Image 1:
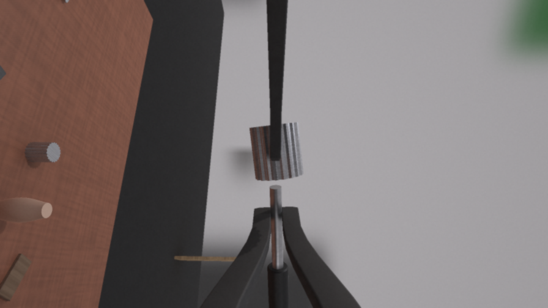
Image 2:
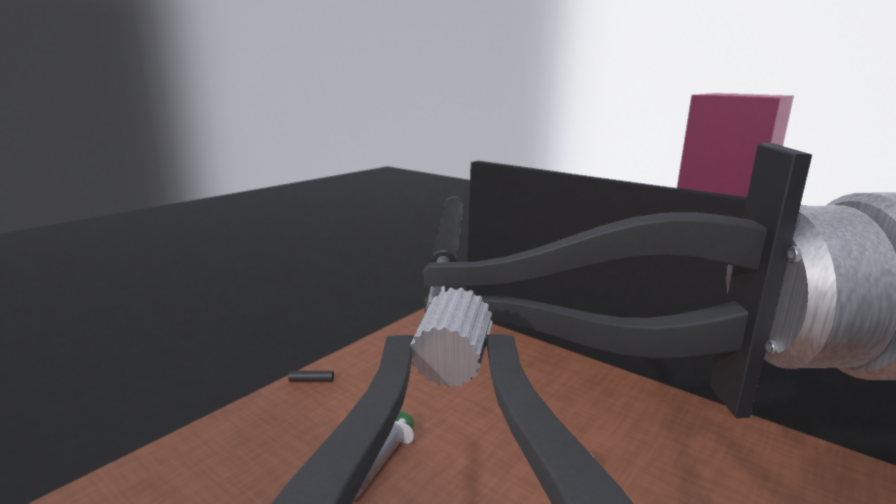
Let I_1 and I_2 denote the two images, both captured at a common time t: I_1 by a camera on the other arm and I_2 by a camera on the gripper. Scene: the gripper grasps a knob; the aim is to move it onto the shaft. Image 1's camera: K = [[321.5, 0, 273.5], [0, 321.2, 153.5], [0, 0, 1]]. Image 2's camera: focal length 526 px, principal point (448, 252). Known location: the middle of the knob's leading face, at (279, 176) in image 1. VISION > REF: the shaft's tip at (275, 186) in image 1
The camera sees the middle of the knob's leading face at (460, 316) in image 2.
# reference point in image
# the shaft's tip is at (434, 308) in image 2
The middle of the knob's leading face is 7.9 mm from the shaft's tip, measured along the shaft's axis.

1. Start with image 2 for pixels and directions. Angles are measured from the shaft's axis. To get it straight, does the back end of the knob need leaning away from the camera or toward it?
Toward the camera
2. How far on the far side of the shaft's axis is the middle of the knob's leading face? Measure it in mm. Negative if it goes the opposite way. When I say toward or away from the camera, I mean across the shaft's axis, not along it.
-2.9
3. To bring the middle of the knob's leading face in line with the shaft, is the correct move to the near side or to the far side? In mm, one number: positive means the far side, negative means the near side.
+2.9
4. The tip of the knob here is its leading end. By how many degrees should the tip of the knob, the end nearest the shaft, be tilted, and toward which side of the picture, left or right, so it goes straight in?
8.6° to the left
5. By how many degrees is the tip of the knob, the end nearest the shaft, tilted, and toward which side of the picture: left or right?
8.6° to the right
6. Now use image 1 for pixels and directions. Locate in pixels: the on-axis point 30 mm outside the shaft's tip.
(273, 120)
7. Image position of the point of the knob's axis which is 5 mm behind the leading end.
(278, 164)
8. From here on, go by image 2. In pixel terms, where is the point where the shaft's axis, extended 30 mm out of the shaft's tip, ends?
(424, 359)
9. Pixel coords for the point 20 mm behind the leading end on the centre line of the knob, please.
(445, 355)
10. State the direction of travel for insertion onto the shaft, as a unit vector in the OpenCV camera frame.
[0.06, -0.36, 0.93]
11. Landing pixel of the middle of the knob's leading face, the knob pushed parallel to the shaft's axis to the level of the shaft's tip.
(461, 304)
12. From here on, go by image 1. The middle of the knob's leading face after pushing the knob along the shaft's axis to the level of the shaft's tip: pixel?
(279, 193)
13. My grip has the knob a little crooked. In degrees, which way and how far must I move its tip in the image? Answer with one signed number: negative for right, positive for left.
5.0°
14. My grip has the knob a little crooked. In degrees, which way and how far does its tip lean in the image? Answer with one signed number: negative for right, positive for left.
-5.0°
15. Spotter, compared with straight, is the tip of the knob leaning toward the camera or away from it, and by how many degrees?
Toward the camera, 9.3°
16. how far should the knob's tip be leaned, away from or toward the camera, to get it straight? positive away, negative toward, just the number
+9.3°
